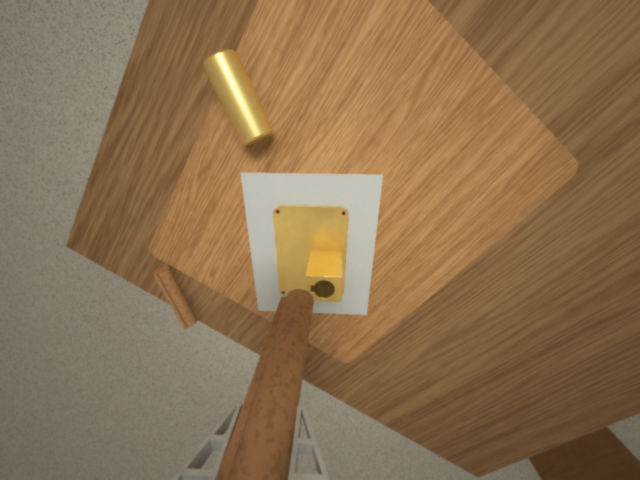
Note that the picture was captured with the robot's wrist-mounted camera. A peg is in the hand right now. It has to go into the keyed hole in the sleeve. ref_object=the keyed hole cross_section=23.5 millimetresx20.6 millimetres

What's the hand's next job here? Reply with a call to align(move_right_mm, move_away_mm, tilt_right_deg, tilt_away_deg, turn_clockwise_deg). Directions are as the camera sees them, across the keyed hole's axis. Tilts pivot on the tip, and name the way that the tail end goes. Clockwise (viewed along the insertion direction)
align(17.6, 37.3, 1, 0, 0)
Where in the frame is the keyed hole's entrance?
(324, 289)
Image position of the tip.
(299, 300)
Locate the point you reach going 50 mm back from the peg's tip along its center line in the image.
(282, 373)
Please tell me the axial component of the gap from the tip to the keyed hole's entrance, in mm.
65.3 mm
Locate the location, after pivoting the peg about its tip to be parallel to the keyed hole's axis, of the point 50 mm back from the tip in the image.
(285, 373)
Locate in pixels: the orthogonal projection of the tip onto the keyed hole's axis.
(320, 345)
